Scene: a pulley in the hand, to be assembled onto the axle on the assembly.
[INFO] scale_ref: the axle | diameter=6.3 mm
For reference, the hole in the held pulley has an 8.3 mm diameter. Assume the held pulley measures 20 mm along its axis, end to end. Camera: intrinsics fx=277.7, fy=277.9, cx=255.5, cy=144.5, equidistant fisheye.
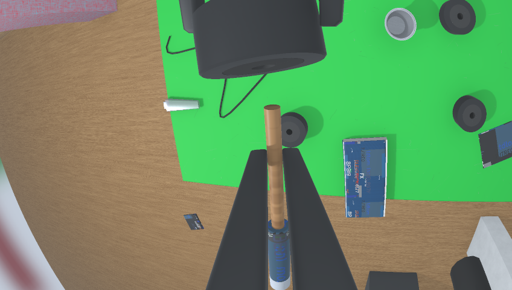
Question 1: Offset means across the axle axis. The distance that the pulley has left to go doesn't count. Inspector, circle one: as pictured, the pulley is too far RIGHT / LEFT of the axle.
Left
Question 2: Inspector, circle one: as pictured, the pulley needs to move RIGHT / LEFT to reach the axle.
Right
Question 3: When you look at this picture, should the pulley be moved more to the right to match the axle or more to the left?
right
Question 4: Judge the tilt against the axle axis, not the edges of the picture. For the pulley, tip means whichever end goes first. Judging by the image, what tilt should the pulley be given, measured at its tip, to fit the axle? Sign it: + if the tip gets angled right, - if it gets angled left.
-5°
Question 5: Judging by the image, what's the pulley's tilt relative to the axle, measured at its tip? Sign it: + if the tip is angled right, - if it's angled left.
5°
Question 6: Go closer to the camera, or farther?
Farther.
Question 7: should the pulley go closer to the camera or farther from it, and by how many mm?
farther from the camera, 4.8 mm
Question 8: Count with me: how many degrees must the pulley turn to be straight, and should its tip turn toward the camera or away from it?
19 degrees, away from the camera.
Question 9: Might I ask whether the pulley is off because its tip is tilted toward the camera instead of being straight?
Yes
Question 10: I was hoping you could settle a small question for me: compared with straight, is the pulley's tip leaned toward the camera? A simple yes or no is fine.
Yes
